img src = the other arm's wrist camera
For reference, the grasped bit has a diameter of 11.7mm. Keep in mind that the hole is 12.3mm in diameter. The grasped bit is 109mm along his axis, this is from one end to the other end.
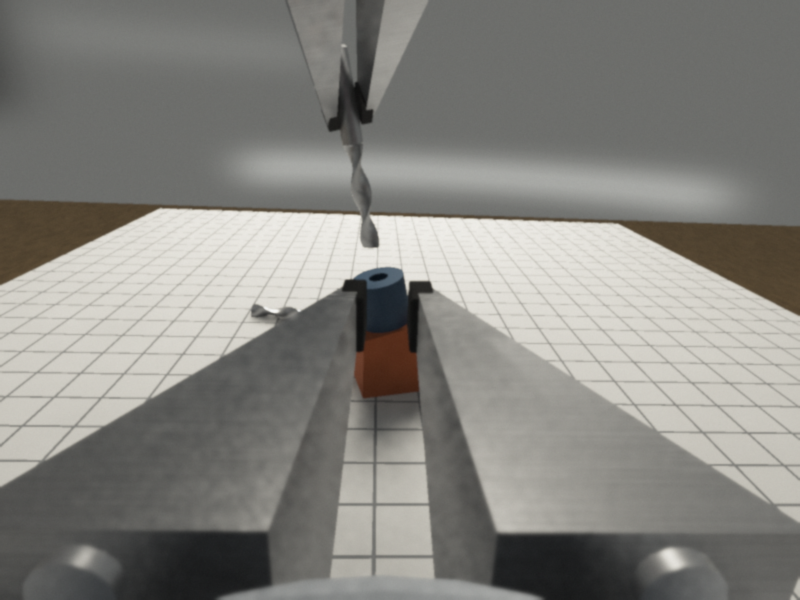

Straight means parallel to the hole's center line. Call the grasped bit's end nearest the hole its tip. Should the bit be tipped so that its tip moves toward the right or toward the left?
Its tip should move toward the right.
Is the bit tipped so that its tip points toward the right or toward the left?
Its tip points toward the left.
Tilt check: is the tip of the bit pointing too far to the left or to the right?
left
